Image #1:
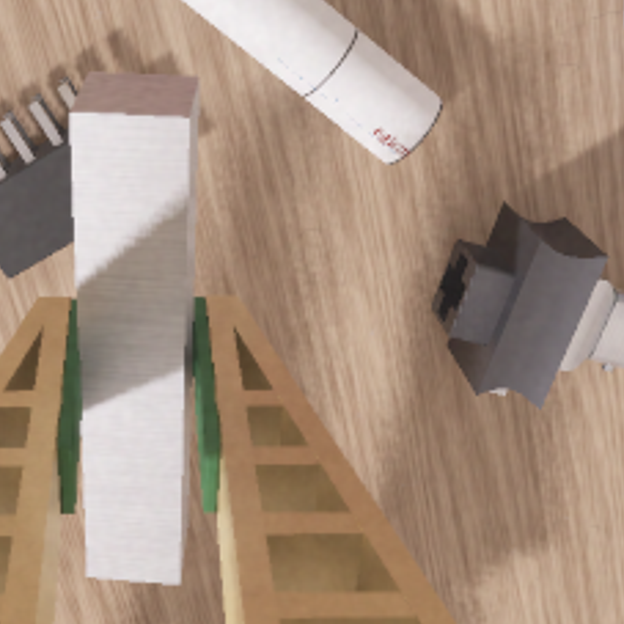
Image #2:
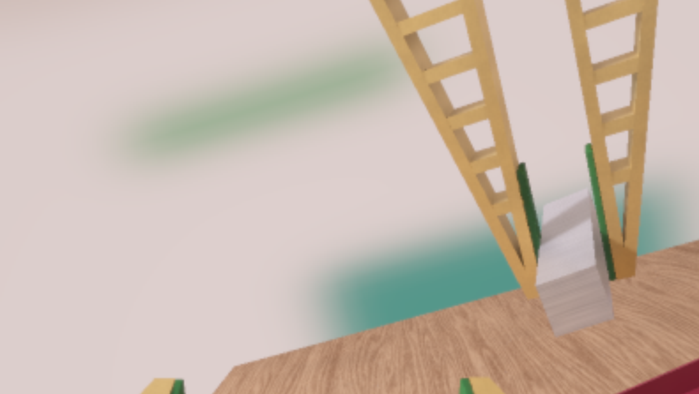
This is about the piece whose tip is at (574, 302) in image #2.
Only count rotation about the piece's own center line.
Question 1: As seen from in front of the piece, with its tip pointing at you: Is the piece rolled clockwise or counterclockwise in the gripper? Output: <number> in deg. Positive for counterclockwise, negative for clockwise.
7
